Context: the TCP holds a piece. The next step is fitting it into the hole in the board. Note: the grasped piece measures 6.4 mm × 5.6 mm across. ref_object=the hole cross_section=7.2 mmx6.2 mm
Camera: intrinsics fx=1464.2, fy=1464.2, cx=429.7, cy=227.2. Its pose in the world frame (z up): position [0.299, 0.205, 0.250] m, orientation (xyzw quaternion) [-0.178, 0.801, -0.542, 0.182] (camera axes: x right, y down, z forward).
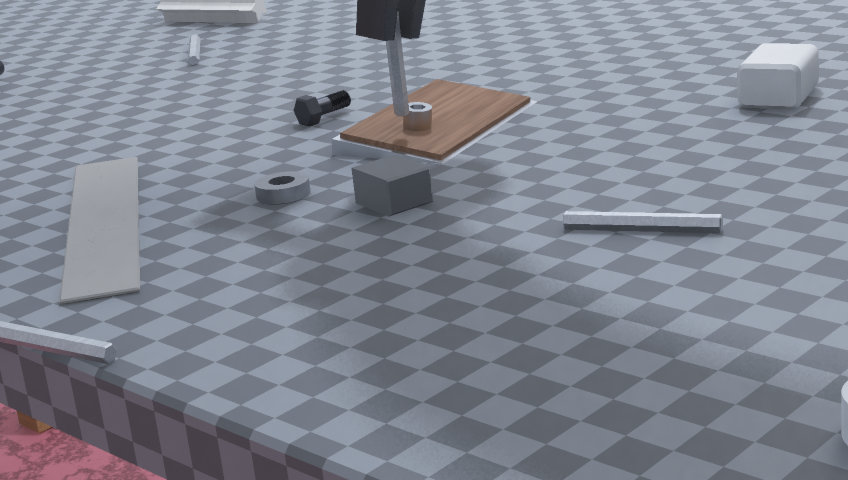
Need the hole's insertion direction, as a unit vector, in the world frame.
[0.13, 0.00, -0.99]
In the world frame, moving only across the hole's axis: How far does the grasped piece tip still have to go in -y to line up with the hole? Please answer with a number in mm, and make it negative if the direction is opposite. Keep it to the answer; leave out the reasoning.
12.6
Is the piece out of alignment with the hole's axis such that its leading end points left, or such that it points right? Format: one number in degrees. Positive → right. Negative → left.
6
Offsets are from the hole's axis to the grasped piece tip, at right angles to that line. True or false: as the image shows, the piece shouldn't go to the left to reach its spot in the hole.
True
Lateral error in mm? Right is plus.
-6.5 mm
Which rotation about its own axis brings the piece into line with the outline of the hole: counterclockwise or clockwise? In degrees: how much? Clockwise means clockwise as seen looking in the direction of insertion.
Unclear from this view: probably between 6° clockwise and 25° counterclockwise. I'd look again from closer, or from another side.
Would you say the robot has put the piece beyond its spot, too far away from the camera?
No
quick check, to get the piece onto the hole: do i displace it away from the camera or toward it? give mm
away from the camera, 10.8 mm
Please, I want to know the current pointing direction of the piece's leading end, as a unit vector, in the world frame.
[0.12, -0.20, -0.97]
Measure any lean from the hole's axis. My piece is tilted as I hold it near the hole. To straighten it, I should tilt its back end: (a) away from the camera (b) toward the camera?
a
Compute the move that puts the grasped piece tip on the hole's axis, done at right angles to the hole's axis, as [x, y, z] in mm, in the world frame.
[-0.4, -12.6, -0.1]
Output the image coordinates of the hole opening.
(417, 106)
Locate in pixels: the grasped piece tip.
(401, 113)
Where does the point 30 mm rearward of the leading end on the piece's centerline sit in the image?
(394, 49)
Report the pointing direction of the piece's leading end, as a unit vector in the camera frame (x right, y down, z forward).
[0.09, 0.82, 0.56]
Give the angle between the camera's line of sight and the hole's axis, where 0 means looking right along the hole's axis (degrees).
71°
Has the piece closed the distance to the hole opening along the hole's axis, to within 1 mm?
yes
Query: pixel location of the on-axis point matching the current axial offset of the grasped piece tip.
(417, 105)
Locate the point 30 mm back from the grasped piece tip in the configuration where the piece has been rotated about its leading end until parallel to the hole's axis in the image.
(402, 44)
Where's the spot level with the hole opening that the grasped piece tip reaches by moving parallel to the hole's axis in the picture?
(401, 115)
